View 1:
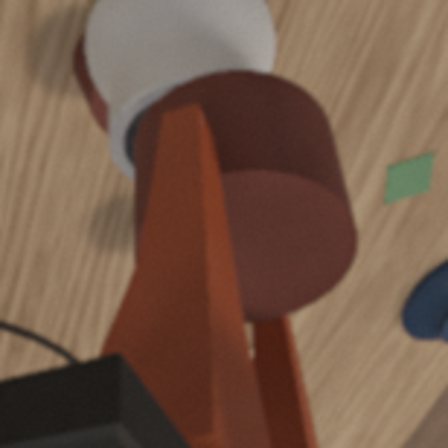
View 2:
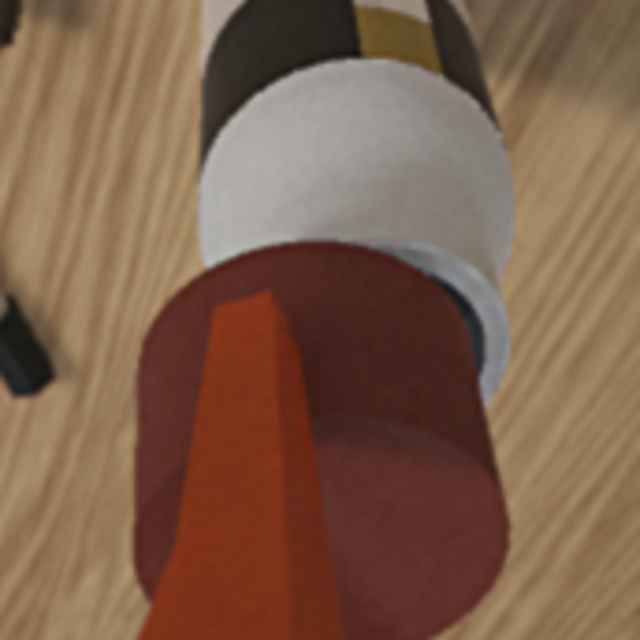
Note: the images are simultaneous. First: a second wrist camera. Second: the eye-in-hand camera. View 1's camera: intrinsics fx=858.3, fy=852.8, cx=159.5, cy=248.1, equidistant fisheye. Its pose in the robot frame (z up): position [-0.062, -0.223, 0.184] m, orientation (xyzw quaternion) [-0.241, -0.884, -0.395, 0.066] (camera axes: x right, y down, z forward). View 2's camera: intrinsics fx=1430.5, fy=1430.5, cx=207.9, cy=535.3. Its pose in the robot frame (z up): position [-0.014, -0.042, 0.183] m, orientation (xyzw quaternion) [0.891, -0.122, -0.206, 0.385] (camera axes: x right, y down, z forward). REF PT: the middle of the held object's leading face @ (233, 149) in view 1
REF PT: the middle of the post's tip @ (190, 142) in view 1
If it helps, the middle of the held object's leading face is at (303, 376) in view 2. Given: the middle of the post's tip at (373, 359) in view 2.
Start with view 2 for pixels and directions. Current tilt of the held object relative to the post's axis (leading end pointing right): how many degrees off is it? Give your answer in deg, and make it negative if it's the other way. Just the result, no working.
-1

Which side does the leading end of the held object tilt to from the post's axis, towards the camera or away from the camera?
towards

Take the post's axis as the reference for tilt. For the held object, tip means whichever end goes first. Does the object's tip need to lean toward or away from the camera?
It needs to lean away from the camera.

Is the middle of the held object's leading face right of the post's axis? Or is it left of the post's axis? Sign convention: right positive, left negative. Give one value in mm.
-7.0

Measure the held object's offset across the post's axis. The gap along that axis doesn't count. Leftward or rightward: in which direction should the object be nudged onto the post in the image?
Rightward
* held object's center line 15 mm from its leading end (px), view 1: (241, 213)
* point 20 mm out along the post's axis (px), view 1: (199, 233)
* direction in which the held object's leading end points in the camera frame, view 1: [-0.02, -0.73, 0.68]
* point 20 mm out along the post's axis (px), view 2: (390, 493)
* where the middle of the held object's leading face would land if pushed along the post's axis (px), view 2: (302, 362)
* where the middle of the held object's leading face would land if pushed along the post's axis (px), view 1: (232, 139)
